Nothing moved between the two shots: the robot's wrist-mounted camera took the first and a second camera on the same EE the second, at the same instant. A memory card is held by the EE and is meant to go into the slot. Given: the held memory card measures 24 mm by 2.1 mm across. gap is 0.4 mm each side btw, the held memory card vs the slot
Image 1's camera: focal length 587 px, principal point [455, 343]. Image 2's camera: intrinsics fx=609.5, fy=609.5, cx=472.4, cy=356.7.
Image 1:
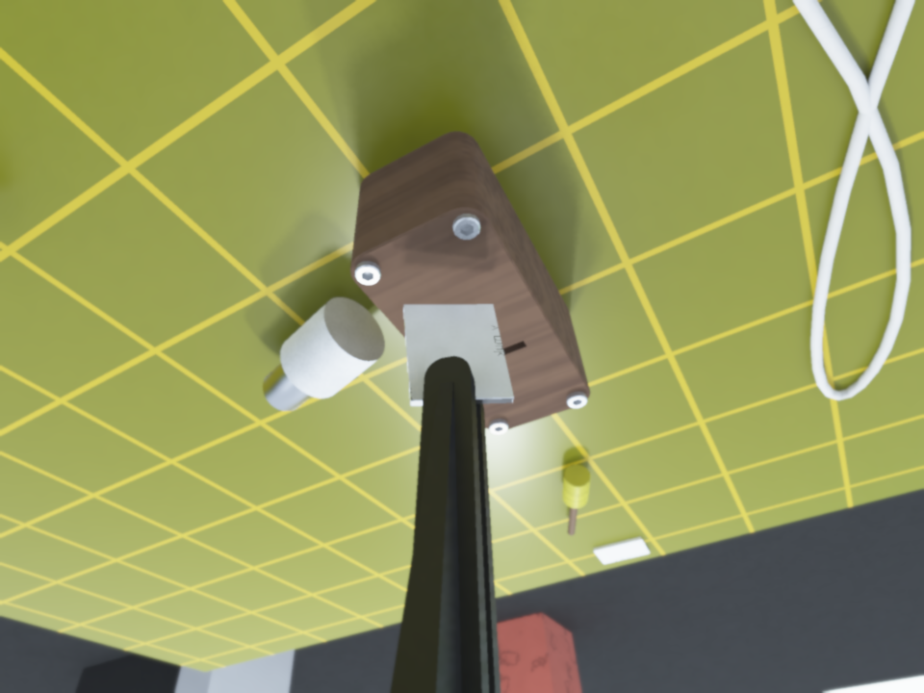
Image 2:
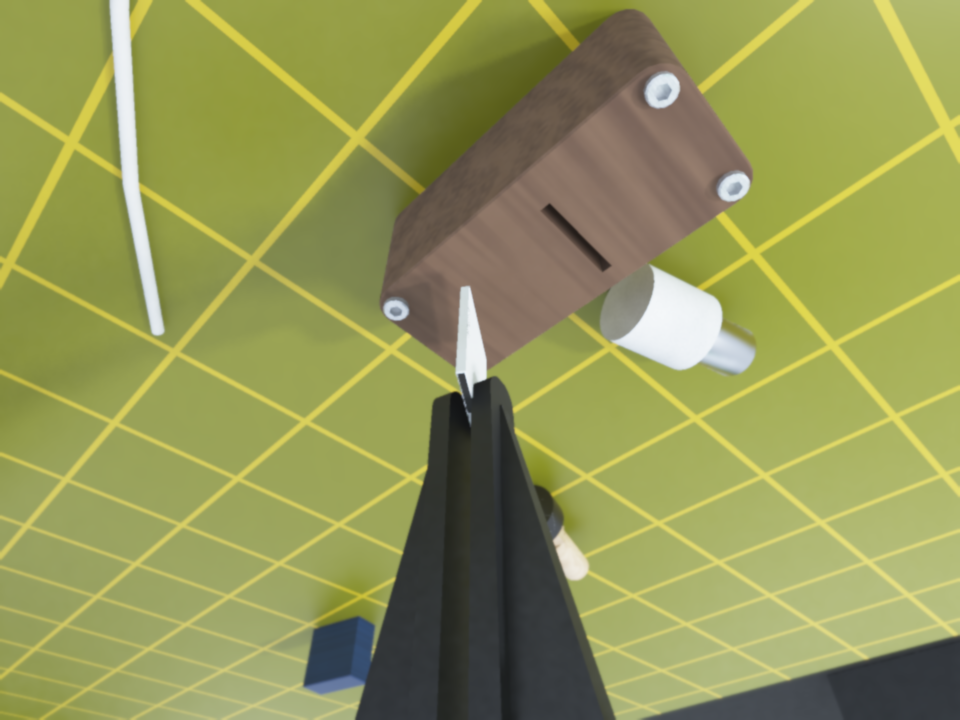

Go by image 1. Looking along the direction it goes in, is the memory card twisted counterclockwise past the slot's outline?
No.
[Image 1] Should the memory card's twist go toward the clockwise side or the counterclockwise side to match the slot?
counterclockwise
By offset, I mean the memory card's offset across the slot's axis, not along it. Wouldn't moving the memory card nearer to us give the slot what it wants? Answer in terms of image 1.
No
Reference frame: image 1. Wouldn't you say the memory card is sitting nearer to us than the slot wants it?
Yes
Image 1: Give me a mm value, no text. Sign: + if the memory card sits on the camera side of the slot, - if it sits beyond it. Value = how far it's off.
31
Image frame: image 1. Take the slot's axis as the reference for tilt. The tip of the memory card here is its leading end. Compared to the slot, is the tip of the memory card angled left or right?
Left.
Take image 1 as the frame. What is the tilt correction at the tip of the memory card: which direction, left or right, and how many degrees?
Right, 4°
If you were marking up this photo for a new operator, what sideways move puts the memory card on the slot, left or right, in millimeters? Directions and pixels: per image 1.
Right, 10 mm
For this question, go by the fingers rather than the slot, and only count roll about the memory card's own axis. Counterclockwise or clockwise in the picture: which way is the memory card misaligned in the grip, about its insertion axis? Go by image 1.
clockwise
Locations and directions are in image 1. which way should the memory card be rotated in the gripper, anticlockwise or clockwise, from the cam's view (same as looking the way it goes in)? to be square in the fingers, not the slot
anticlockwise
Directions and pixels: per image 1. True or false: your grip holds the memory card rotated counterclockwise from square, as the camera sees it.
False
